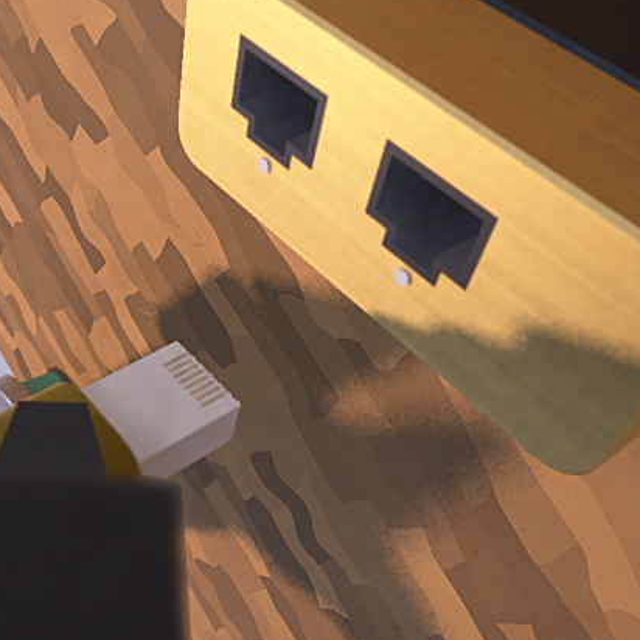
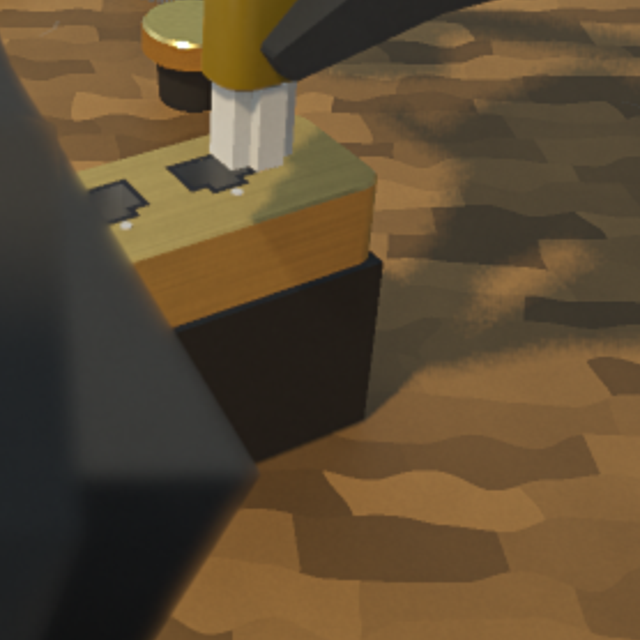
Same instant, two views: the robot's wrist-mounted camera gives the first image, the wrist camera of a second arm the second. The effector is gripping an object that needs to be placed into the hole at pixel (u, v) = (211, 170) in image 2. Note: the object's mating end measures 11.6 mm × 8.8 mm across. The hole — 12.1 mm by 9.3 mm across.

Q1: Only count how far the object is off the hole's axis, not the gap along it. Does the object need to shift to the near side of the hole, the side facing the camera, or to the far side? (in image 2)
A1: far
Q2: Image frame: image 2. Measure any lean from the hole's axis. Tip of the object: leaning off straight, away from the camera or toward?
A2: Toward
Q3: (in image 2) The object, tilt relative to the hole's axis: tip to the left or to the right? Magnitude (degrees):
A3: Right, 1 deg
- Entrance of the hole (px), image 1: (426, 214)
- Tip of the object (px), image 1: (205, 389)
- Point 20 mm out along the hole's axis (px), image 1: (277, 294)
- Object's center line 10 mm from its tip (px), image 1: (137, 426)
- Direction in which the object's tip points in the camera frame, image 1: [0.79, -0.43, 0.43]
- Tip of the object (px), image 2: (250, 154)
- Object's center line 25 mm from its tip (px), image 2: (257, 14)
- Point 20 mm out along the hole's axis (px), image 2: (216, 76)
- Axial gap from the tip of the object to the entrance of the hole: 0.0190 m
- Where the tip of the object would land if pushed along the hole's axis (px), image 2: (244, 249)
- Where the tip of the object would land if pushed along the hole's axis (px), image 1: (323, 323)
